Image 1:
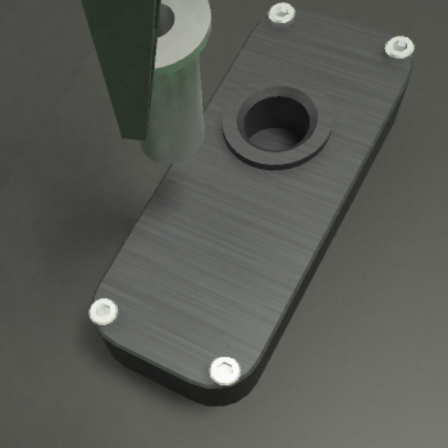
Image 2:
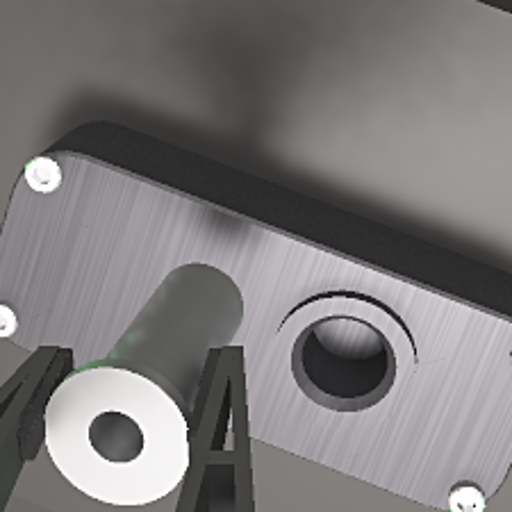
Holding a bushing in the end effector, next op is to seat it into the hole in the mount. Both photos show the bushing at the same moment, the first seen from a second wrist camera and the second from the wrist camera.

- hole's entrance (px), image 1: (276, 118)
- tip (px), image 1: (171, 134)
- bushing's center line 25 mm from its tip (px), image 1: (157, 51)
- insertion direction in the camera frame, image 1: [0.17, 0.32, 0.93]
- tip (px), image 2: (200, 304)
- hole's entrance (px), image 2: (343, 364)
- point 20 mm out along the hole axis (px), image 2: (326, 436)
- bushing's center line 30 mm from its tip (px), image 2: (123, 426)
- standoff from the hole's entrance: 19.1 mm
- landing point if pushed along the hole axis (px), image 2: (231, 249)
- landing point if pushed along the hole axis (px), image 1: (178, 184)

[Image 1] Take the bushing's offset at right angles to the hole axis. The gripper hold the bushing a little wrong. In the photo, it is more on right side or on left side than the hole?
Left side

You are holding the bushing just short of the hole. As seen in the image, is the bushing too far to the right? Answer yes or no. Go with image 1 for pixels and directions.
No

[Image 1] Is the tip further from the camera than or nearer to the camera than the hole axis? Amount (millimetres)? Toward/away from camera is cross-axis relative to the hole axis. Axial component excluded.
nearer, 16.9 mm

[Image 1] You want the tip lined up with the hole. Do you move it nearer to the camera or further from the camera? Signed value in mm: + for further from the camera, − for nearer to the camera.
16.9

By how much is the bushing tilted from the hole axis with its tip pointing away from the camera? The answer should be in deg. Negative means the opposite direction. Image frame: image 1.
3

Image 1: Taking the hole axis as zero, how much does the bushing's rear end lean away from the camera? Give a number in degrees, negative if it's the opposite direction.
-3
